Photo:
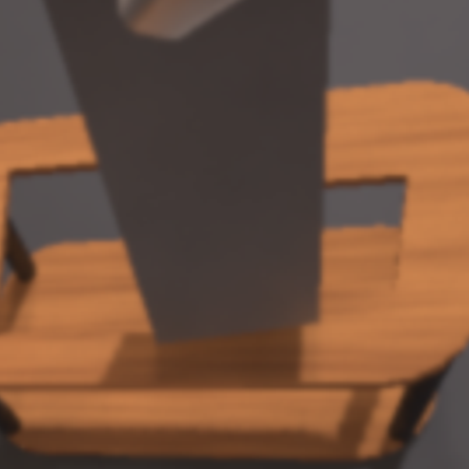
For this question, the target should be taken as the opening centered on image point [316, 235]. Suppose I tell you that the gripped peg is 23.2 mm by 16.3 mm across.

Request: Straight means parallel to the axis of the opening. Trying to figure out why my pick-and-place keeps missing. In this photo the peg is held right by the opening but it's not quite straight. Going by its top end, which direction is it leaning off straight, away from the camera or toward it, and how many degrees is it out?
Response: Away from the camera, 5°
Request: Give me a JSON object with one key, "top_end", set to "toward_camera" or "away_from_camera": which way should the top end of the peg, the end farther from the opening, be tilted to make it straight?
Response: {"top_end": "toward_camera"}
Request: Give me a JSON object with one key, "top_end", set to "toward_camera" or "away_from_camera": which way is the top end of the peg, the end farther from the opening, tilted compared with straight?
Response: {"top_end": "away_from_camera"}
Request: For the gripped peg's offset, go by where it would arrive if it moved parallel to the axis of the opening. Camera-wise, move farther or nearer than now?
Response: Farther
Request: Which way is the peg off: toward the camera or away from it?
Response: Toward the camera, 8 mm.
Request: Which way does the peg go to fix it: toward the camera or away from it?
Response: Away from the camera, 8 mm.
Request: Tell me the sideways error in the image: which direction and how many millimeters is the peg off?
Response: Left, 11 mm
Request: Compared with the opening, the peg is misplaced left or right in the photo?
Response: Left
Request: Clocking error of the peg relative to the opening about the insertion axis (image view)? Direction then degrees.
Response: CCW 6 deg
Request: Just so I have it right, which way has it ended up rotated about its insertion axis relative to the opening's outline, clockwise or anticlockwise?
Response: Anticlockwise
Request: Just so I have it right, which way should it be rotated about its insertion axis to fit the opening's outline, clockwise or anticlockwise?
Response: Clockwise
